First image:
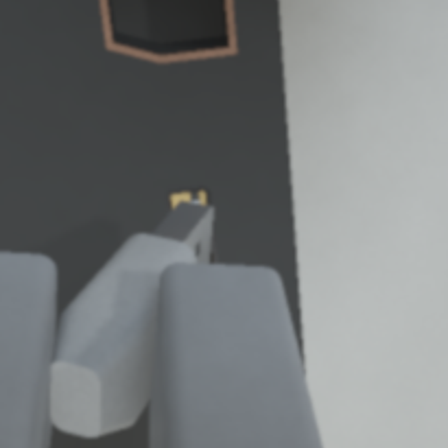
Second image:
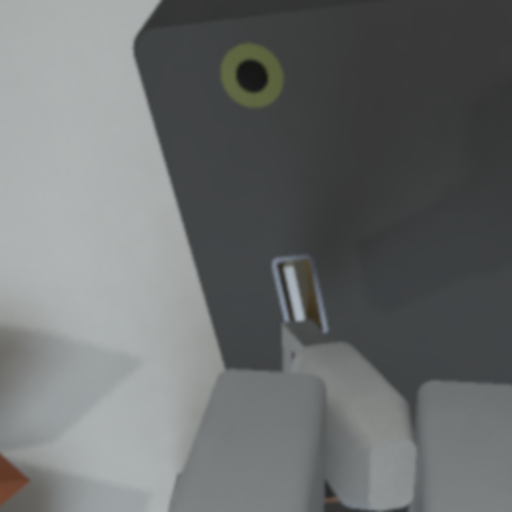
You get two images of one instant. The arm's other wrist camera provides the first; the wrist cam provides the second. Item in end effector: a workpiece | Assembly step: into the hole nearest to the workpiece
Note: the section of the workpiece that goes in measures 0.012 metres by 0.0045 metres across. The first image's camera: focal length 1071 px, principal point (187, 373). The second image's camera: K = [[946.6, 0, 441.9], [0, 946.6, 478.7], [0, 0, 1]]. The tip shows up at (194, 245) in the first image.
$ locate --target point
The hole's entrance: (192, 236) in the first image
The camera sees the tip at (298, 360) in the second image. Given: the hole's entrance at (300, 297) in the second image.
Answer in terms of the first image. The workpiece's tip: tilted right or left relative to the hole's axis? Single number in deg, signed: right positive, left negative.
22.0
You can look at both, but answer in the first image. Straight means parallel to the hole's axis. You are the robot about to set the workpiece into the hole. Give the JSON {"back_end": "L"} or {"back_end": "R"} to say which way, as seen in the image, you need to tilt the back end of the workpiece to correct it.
{"back_end": "R"}
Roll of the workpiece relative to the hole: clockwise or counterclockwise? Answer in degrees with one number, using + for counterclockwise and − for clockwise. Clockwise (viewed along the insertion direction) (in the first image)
-10.7
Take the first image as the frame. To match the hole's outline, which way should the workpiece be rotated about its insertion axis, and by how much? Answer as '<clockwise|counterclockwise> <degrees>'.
counterclockwise 10.7
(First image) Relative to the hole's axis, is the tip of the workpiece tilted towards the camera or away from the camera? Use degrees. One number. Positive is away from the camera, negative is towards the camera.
-7.3
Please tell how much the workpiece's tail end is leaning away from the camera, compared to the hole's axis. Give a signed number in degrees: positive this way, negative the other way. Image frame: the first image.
7.3
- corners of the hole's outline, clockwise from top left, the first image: (169, 195), (205, 191), (214, 276), (180, 280)
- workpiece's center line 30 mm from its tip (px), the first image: (100, 366)
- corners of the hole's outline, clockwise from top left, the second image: (275, 262), (309, 258), (324, 331), (292, 334)
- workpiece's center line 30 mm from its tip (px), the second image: (372, 450)
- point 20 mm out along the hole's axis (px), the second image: (291, 369)
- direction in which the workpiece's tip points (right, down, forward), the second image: [-0.41, -0.45, 0.79]
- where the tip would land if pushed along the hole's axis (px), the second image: (303, 314)
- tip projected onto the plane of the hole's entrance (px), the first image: (191, 216)
